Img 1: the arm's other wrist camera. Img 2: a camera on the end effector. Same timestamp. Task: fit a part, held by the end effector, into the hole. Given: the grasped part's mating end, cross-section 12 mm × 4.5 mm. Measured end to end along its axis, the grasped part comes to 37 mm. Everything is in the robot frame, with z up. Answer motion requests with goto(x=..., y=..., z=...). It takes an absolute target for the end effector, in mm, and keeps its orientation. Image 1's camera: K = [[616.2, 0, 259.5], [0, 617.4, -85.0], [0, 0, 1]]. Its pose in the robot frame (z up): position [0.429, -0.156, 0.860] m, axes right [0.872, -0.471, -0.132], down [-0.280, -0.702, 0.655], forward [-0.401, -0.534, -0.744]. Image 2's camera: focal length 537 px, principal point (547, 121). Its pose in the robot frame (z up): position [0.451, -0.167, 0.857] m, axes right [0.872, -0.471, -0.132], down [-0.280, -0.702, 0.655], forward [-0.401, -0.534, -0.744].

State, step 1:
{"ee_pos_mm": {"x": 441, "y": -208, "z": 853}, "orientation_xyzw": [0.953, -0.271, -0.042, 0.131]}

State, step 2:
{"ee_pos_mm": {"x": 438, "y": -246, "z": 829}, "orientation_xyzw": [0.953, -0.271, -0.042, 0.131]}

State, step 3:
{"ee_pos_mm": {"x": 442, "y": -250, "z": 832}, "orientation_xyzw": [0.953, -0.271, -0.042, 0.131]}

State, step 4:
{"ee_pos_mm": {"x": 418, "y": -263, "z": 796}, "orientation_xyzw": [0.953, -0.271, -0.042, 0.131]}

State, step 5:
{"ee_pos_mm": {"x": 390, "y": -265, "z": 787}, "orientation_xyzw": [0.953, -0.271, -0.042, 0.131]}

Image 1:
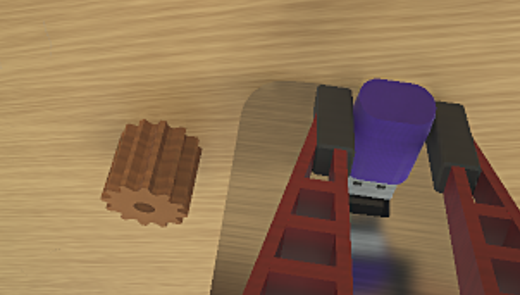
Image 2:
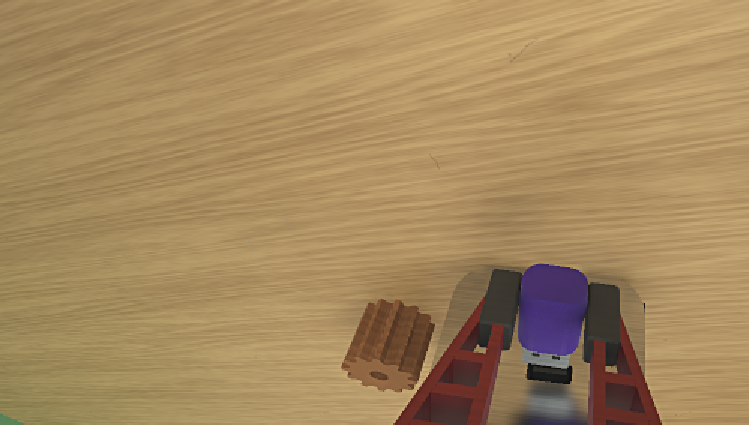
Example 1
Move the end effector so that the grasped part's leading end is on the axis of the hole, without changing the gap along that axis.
goto(x=391, y=-265, z=786)
